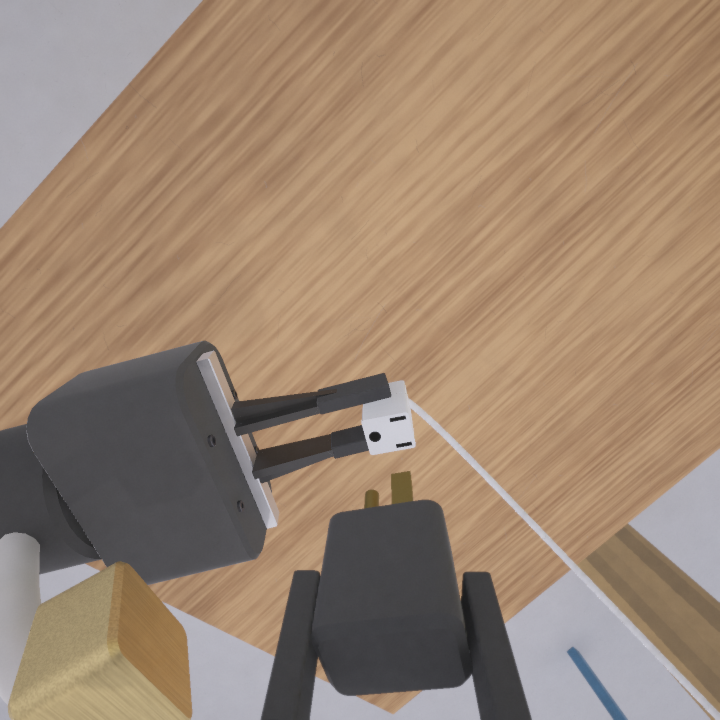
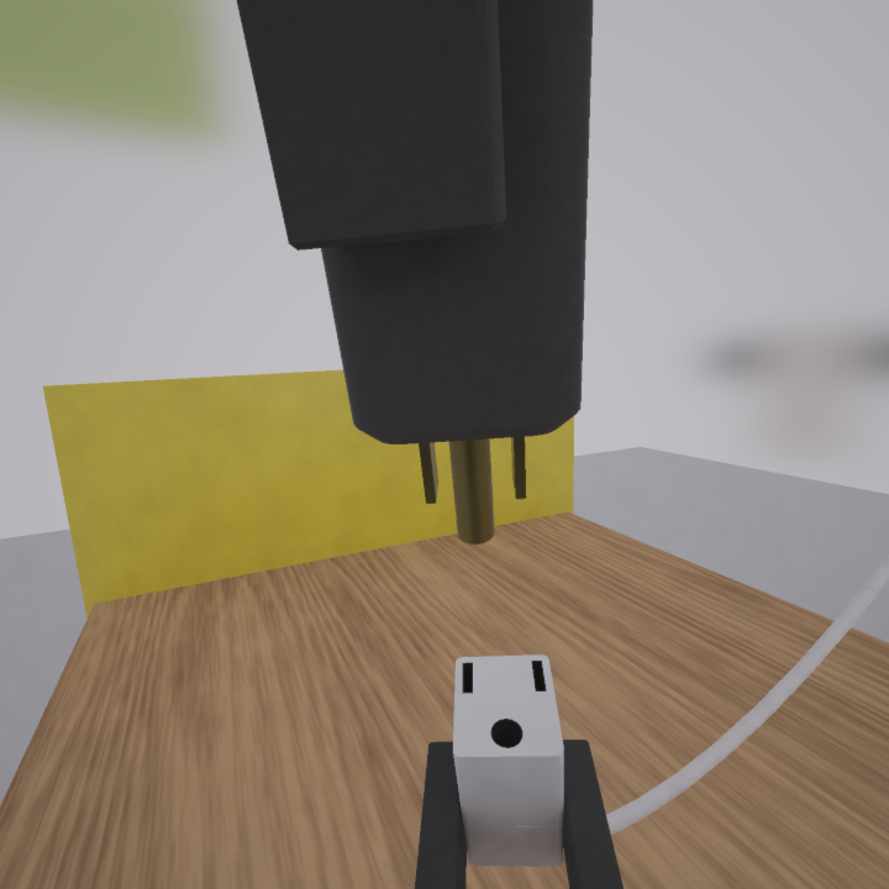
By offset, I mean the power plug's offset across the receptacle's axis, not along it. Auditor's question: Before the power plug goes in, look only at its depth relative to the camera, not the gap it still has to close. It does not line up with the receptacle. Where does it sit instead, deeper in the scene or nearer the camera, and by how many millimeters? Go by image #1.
Nearer the camera, 2 mm
